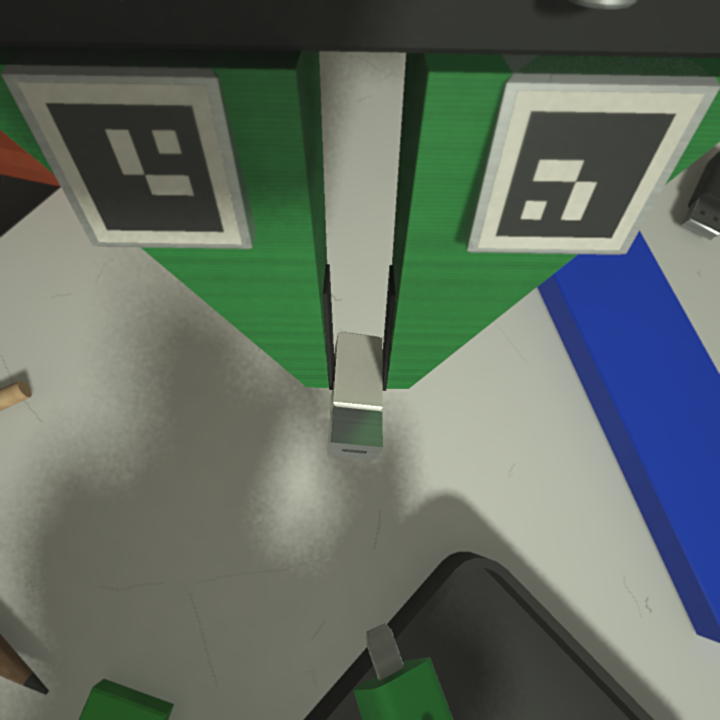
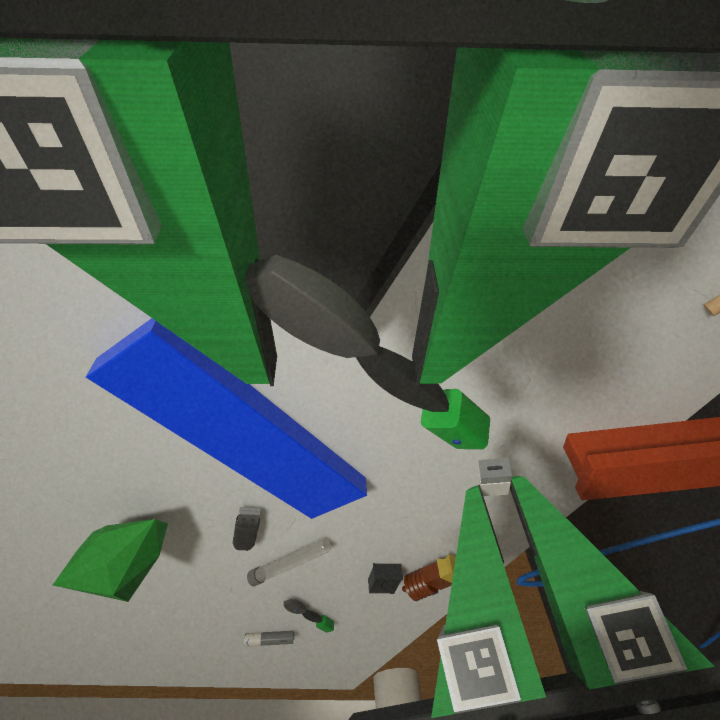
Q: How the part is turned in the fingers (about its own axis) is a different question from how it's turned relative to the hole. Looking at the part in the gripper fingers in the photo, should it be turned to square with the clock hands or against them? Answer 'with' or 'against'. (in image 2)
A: against

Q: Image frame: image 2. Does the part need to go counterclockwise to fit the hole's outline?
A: Yes

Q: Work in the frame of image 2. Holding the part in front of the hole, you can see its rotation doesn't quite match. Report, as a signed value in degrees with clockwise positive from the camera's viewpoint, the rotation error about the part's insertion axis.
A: +15 degrees

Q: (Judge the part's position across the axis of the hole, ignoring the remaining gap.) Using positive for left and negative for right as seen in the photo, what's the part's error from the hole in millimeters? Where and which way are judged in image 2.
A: +4.0 mm

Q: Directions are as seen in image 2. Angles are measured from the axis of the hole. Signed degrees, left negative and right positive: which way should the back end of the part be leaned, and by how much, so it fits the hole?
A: +23°

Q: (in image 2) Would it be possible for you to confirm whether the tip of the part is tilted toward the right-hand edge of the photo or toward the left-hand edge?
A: It is tilted toward the right-hand edge.
